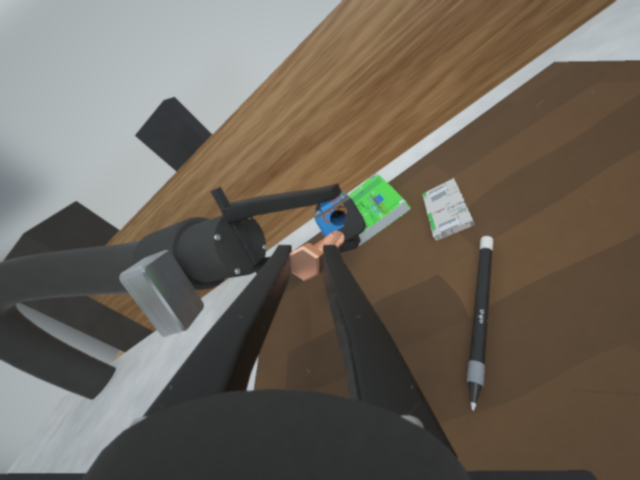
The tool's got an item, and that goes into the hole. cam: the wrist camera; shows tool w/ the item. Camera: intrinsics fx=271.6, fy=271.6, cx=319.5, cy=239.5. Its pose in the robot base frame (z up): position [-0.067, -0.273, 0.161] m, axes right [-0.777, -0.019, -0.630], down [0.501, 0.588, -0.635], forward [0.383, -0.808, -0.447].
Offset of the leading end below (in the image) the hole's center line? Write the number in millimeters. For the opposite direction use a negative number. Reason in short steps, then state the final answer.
Leading end at (337, 238), hole at (338, 218)
Gap along the axis ≈ 1.8 mm
Pushed straight in, it lands at (337, 237)
Its miss has a component of 19.3 px toward the bottom of the picture
Scale that way ≈ 1.47 px/mm
Offset = 19.3 / 1.47 = 13.1 mm
Answer: 13.1

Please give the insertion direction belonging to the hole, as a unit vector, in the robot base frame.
[0.25, -0.93, -0.26]

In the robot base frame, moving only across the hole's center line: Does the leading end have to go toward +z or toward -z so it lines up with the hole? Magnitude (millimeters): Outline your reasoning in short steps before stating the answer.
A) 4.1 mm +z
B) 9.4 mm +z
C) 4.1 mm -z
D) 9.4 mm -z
Move to the right ≈ 0.3 mm, along [-0.77, -0.03, -0.63]
Move toward the bottom of the picture ≈ -13.1 mm, along [0.58, 0.36, -0.73]
z: 0.3 × -0.63 + -13.1 × -0.73 = 9.4 mm
Answer: B

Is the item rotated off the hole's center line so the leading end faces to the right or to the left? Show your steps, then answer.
Leading end at (337, 238)
50 mm back along its center line: (307, 261)
If it were straight, that would be at (344, 263)
The difference has a component of 37.5 px to the left
At about 2.04 px/mm, that's 37.5 / 2.04 = 18.4 mm
Its rear end leans asin(18.4 / 50) = 22° that way, so its leading end points to the right
Answer: right

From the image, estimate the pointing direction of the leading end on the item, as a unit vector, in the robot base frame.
[-0.06, -0.88, -0.48]
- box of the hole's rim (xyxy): [329, 209, 346, 226]
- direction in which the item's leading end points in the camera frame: [0.36, -0.24, 0.90]
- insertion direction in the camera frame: [-0.01, -0.26, 0.97]
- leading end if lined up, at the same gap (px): (338, 218)
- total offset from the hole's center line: 13.1 mm
